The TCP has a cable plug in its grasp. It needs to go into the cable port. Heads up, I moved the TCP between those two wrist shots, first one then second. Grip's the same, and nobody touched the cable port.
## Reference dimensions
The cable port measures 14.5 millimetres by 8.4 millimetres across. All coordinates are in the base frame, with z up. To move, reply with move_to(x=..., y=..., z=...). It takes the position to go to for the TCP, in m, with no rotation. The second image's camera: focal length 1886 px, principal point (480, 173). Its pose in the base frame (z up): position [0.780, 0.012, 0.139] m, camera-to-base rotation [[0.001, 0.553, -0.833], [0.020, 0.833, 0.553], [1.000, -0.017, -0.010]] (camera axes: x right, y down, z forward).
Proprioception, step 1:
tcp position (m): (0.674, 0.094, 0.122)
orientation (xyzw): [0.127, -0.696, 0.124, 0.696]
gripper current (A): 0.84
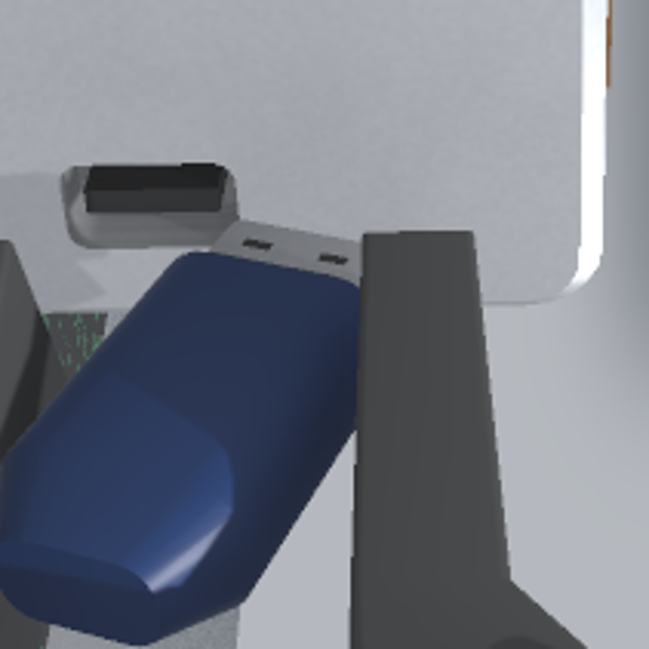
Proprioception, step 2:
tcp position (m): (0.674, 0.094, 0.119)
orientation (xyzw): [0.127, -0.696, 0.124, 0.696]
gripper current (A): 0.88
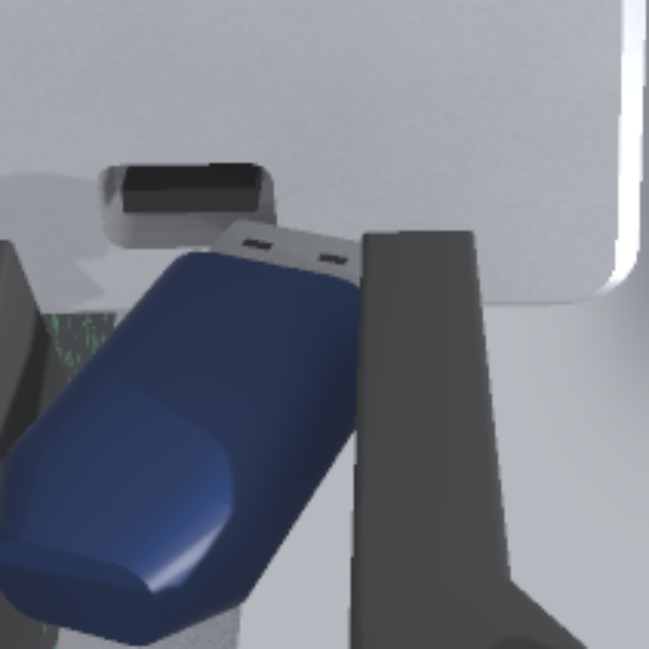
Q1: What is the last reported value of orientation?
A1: [0.127, -0.696, 0.124, 0.696]

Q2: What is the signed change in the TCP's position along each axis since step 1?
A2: (0.000, 0.000, -0.003)
